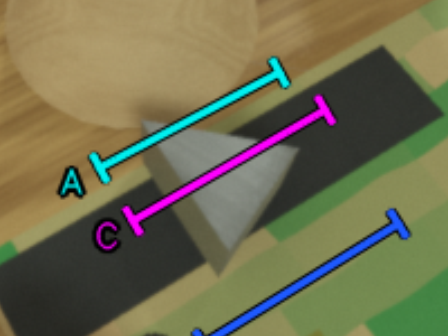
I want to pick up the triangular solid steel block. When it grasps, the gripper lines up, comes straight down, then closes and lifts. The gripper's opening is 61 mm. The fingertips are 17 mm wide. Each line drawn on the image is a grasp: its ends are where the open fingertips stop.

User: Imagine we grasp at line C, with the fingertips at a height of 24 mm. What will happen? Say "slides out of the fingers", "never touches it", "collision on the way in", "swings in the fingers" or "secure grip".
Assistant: secure grip
